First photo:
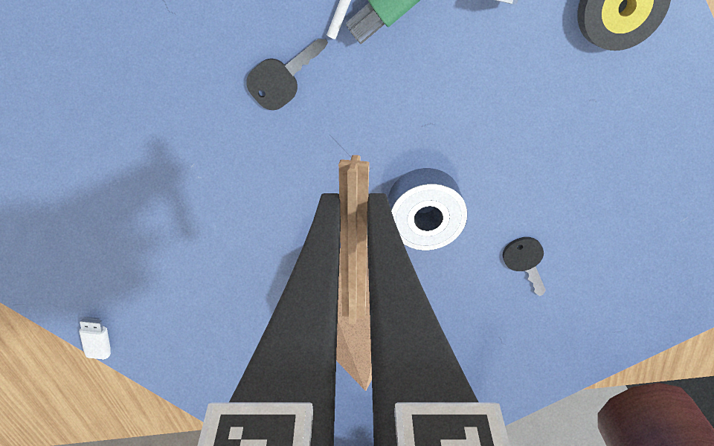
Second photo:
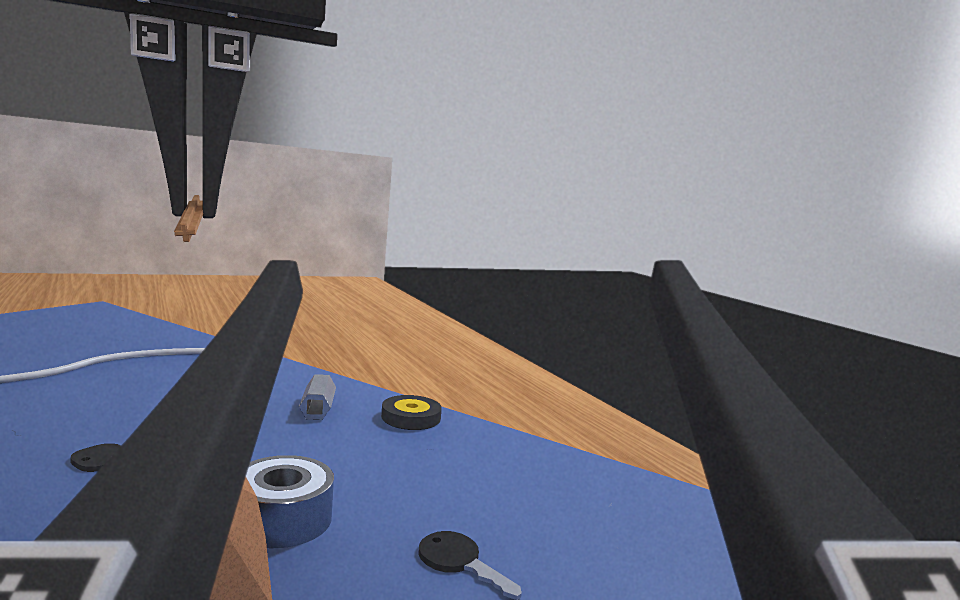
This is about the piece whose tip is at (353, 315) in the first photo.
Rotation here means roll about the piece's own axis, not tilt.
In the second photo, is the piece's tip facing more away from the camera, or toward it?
Toward

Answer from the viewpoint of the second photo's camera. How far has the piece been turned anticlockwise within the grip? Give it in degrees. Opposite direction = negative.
+8
